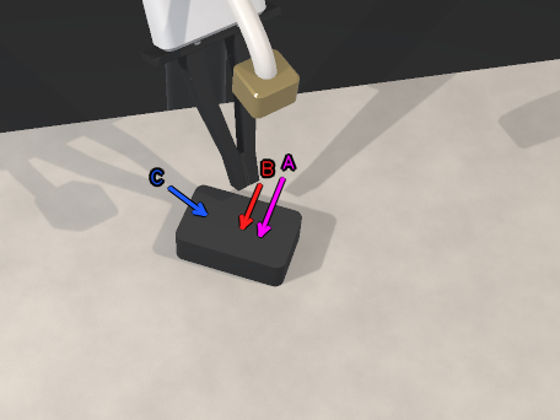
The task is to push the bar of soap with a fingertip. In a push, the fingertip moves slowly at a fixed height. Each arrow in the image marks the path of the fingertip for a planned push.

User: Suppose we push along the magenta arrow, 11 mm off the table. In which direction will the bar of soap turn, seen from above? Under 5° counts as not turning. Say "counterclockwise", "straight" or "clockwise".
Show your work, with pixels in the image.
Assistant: The push goes from [282, 179] to [260, 234].
In the image, it goes mostly down.
The center of mass is at [238, 234].
The push's line passes right of the center of mass.
Pushing down, right of the center of mass, turns it clockwise.
Answer: clockwise
